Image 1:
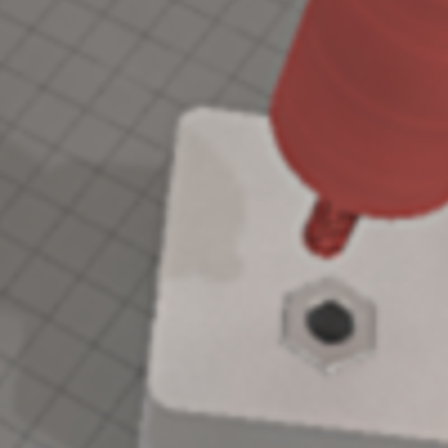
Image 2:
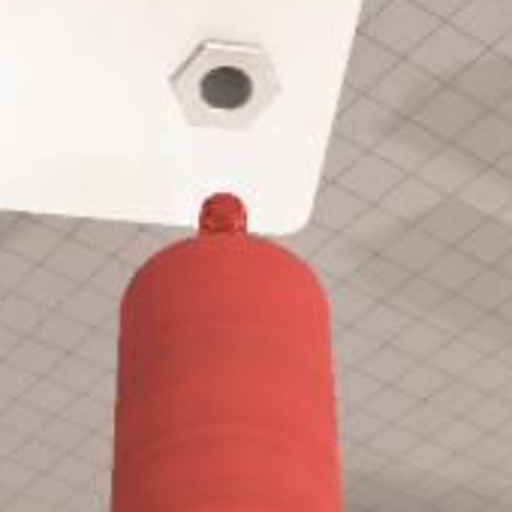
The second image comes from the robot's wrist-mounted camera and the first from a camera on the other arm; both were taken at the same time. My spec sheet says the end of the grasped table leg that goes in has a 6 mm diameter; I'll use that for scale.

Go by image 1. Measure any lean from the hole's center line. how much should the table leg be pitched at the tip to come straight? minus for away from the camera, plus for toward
-5°
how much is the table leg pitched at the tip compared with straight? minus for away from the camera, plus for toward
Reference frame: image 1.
+5°
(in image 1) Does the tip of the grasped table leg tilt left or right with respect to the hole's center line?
left
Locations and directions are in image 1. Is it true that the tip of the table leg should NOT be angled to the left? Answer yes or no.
yes
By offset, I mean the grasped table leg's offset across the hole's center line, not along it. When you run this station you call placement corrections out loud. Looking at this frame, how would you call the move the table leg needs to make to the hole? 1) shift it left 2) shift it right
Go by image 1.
2
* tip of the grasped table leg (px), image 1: x=323, y=240
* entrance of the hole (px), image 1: x=330, y=321
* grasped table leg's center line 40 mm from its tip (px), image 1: x=420, y=30
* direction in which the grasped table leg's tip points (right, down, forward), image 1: [-0.24, 0.44, 0.86]
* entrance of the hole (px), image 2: x=225, y=89
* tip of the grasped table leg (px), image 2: x=223, y=211
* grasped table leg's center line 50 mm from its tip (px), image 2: x=226, y=475
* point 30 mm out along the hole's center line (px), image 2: x=239, y=231
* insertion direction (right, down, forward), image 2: [-0.05, -0.69, 0.72]
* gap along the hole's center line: 20 mm
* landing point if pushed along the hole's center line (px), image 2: x=214, y=117
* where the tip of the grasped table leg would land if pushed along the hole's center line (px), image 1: x=299, y=312
